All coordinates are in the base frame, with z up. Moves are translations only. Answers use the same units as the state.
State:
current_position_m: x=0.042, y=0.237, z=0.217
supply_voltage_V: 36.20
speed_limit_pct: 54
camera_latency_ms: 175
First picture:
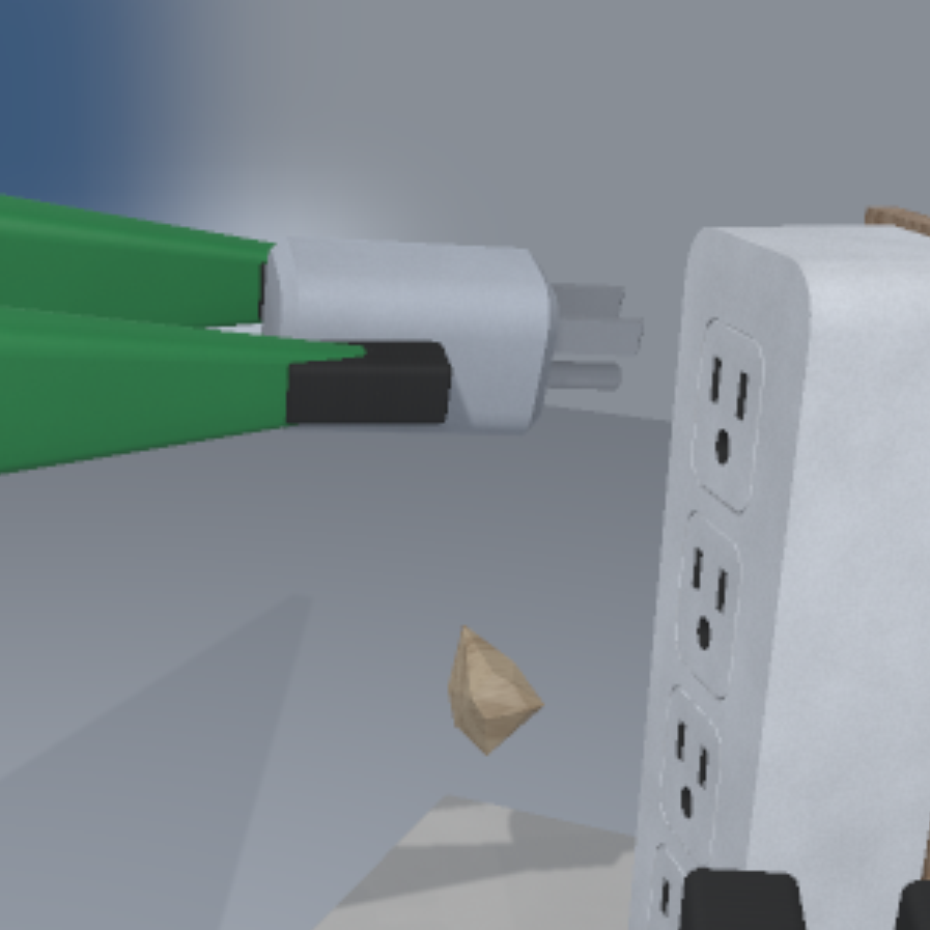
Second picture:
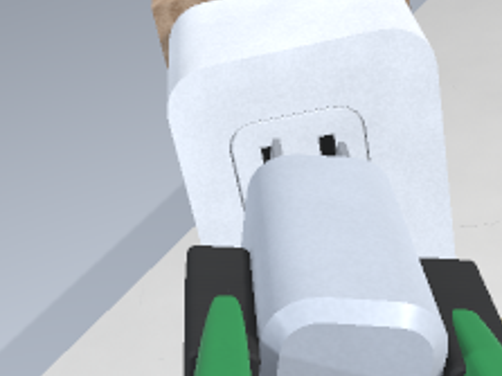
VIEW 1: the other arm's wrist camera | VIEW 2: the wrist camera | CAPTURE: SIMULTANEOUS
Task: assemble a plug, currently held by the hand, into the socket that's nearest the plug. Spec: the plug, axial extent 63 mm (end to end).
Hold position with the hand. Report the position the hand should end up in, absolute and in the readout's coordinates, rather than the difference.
x=0.042, y=0.237, z=0.217
